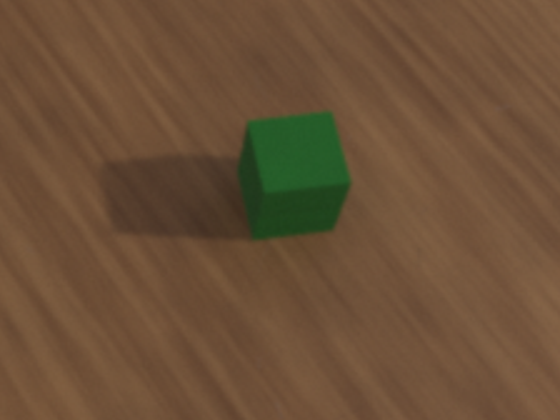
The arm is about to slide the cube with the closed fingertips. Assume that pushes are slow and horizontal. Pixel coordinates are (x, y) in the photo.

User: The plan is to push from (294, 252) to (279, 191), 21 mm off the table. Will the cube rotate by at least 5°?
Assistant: Yes.

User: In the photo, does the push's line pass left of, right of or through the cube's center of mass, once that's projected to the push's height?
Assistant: Left of it

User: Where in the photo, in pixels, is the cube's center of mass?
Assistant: (291, 177)

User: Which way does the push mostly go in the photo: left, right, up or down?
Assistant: up
